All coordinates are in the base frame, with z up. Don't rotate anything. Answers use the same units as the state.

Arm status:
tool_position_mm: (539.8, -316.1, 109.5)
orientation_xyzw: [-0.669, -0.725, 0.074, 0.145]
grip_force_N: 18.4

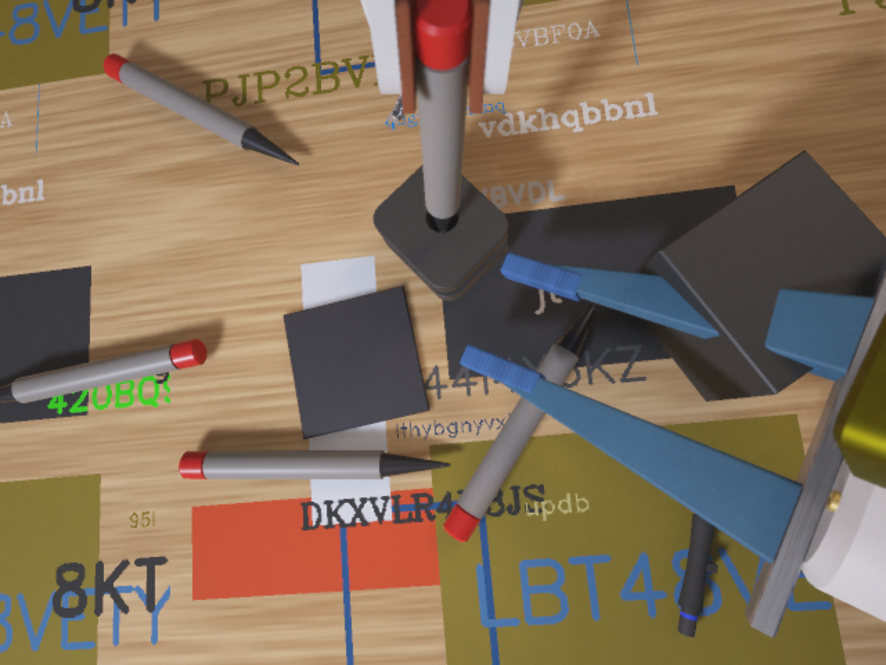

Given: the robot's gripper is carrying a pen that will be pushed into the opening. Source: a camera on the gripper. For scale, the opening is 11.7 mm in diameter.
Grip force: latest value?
18.4 N
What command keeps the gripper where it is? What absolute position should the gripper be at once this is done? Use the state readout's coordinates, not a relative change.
(539.8, -316.1, 109.5)
